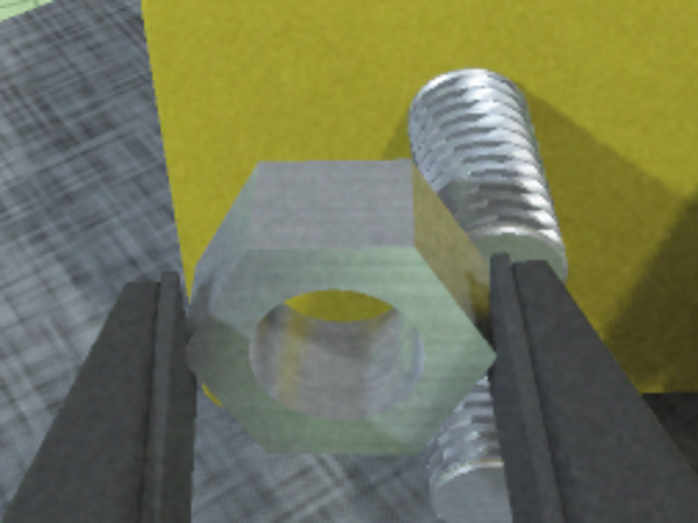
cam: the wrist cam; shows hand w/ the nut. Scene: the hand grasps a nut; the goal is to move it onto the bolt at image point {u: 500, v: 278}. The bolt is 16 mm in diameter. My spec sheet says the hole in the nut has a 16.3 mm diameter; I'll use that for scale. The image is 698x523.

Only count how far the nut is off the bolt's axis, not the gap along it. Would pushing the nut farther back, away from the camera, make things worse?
No

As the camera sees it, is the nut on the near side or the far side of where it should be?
the near side

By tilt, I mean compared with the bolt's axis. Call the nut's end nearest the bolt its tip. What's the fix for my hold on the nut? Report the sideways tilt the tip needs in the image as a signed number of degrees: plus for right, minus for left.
-3°

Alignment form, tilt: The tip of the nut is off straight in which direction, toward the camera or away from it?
The tip is off straight by 7° away from the camera.

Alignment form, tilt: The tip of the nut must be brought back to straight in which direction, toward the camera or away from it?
The tip must be brought back 7° toward the camera.

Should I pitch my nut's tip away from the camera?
No.

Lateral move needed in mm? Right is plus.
16.7 mm
